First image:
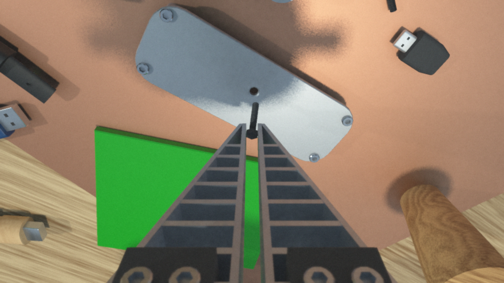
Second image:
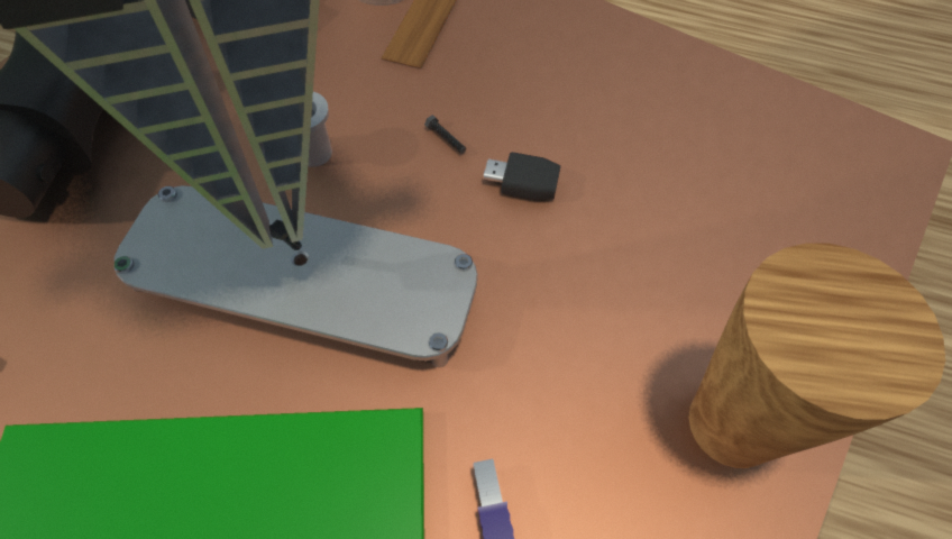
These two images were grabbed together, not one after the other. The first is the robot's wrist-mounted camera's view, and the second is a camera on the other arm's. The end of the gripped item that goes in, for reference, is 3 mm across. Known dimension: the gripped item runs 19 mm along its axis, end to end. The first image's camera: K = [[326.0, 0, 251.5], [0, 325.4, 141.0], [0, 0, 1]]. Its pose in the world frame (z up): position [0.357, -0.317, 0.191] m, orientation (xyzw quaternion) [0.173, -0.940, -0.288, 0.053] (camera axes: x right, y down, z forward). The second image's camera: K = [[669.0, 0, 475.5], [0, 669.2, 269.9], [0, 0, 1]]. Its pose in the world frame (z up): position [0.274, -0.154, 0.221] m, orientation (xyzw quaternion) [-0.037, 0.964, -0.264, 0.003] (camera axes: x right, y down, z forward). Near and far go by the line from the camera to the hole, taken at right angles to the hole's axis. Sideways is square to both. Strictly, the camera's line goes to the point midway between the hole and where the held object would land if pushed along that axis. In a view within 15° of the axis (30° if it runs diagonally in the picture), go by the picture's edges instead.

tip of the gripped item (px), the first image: [255, 104]
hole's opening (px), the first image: [253, 92]
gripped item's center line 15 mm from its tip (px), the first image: [252, 129]
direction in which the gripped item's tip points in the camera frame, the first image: [0.10, -0.79, 0.61]
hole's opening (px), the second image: [300, 258]
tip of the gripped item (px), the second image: [296, 245]
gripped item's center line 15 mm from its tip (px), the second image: [282, 232]
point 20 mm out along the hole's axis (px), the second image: [284, 220]
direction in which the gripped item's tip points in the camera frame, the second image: [-0.01, 0.20, 0.98]
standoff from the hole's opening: 9.2 mm
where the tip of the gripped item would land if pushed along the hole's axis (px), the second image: [303, 262]
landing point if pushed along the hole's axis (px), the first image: [255, 95]

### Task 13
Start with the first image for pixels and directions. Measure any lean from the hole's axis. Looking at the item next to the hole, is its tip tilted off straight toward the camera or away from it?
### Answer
Its tip is tilted off toward the camera.

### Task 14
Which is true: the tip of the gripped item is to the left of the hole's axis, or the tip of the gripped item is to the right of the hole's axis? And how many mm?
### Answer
right, 0.7 mm

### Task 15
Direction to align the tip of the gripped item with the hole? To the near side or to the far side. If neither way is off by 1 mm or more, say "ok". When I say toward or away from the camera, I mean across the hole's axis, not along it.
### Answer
near side

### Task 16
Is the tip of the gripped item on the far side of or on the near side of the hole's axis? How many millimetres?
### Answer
far side, 1.7 mm
